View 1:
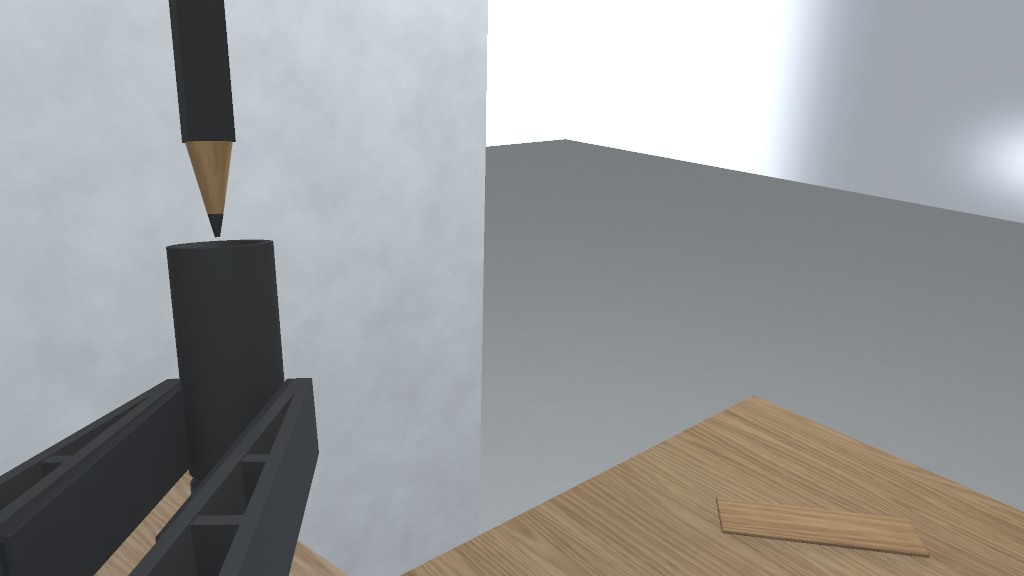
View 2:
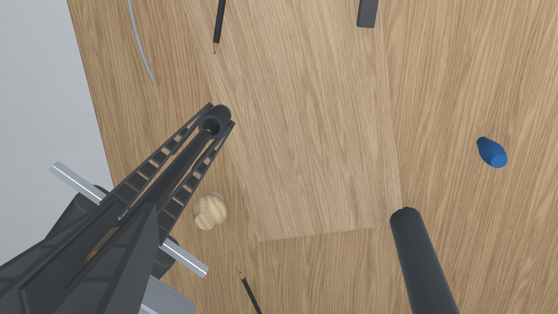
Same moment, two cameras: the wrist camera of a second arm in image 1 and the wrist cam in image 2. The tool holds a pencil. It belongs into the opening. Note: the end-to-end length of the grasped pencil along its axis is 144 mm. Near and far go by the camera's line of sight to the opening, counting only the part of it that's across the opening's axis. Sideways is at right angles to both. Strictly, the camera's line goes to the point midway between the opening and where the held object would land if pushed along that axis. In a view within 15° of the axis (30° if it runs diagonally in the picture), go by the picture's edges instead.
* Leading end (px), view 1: (217, 237)
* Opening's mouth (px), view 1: (221, 243)
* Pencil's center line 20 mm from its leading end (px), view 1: (204, 92)
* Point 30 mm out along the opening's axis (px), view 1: (201, 28)
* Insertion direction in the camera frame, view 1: [0.03, 0.99, 0.15]
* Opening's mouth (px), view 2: (210, 127)
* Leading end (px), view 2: (209, 129)
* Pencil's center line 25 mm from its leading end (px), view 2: (200, 140)
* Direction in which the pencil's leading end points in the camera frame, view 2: [0.01, -0.29, 0.96]
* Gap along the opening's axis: 1.1 mm
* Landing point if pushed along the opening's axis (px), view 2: (209, 129)
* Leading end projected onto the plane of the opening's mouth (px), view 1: (218, 244)
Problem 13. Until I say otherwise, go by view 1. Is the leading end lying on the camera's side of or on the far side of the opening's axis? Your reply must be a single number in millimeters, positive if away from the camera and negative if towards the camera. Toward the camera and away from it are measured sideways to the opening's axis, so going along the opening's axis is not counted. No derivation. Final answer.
-1.3
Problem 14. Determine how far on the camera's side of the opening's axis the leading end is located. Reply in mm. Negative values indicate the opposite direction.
1.3
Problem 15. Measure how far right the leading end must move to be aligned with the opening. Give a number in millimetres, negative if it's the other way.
0.4
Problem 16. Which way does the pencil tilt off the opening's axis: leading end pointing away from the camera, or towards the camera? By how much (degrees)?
0 degrees
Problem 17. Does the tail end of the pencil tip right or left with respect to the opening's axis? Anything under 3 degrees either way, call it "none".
none
